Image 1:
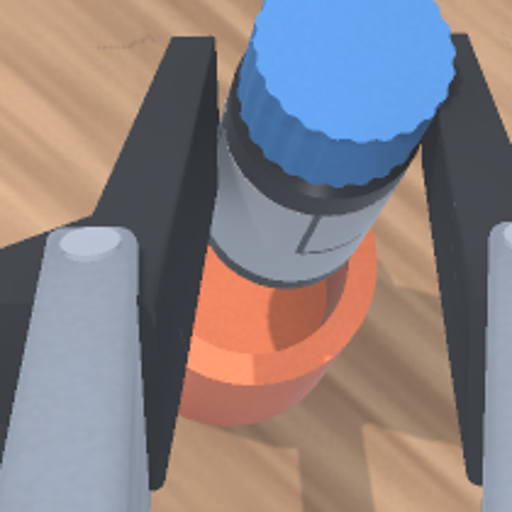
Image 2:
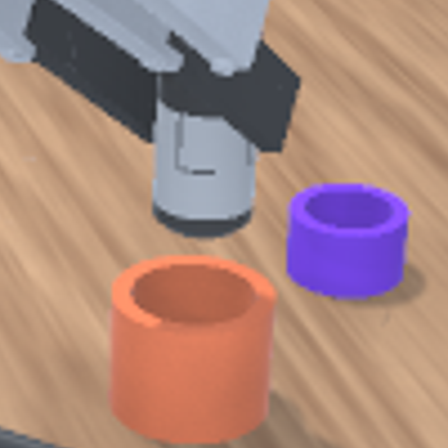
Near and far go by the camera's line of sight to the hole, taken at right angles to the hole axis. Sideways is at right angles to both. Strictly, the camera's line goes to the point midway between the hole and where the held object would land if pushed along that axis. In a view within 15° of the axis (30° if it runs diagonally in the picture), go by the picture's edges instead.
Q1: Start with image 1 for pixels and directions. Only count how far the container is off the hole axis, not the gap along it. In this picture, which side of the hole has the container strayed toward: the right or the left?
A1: It has strayed toward the right.
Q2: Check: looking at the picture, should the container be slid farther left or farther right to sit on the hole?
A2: Farther left
